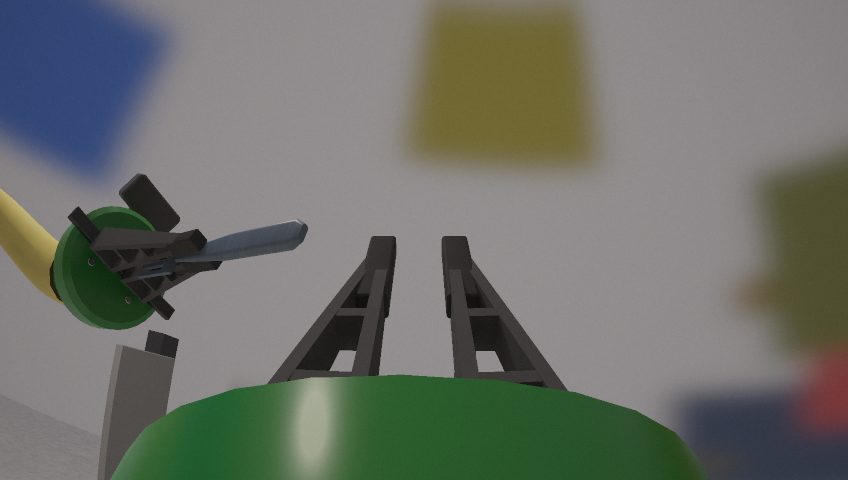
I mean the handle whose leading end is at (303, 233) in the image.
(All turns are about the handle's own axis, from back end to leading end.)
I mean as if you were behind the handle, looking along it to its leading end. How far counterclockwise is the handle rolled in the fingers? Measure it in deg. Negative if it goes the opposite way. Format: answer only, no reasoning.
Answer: -9
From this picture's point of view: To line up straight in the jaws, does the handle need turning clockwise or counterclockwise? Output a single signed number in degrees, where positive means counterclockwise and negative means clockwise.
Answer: -9
